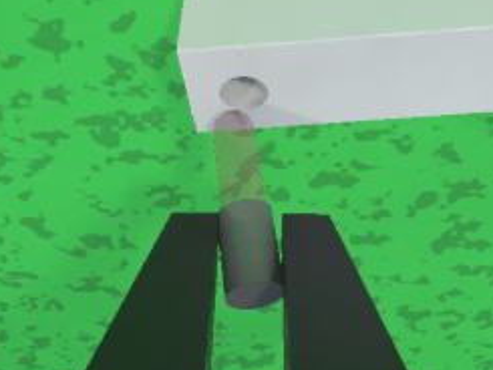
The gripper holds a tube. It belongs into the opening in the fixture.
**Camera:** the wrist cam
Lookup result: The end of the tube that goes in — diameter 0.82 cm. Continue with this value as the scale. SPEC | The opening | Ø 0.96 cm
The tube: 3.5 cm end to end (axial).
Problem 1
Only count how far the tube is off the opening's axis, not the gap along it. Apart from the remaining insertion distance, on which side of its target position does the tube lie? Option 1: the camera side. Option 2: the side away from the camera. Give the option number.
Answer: 2

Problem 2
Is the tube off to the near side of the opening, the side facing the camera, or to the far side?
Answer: far

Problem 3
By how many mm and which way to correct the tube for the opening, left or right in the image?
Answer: 2.3 mm right

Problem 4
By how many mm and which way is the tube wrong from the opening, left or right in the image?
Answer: 2.3 mm left

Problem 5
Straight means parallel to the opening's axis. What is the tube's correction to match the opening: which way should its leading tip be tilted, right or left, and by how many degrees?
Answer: Right, 9 degrees

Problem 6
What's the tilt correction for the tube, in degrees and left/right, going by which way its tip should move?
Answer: 9° right

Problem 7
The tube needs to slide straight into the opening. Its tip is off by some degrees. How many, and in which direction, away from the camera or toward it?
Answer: 4 degrees, toward the camera.

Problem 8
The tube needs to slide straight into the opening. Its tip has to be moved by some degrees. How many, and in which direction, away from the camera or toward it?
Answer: 4 degrees, away from the camera.
